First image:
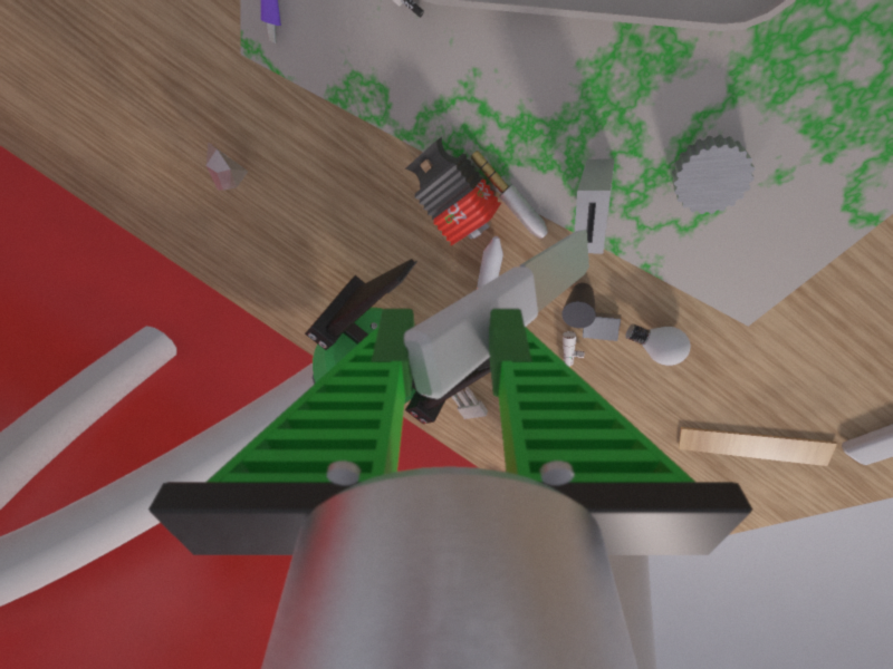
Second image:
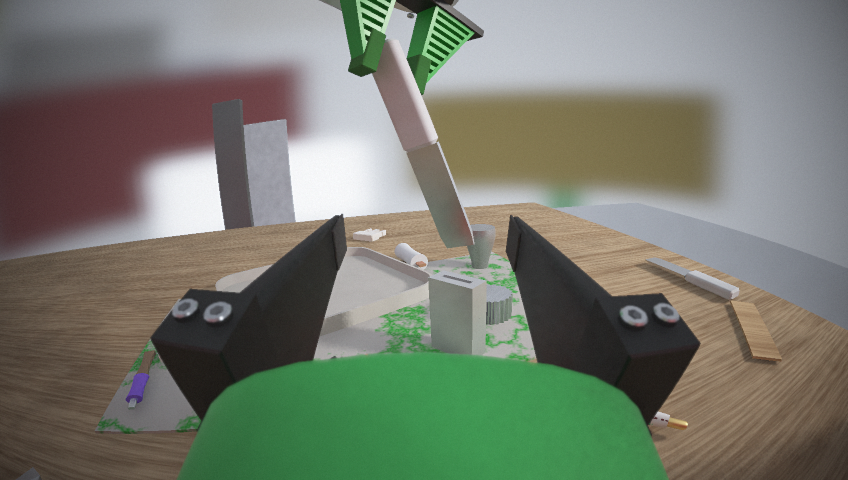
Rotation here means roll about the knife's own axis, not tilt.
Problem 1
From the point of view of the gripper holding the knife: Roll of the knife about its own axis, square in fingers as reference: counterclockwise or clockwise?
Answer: counterclockwise
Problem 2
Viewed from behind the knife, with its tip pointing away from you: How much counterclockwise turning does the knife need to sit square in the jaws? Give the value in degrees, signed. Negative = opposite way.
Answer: -13.4
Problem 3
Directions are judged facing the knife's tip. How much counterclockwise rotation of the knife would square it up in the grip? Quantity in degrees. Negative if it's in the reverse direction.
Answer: 13.4
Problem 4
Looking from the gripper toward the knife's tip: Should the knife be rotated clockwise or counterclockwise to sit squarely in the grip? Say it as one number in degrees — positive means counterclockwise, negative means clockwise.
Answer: -13.4
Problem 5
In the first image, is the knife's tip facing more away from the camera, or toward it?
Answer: away
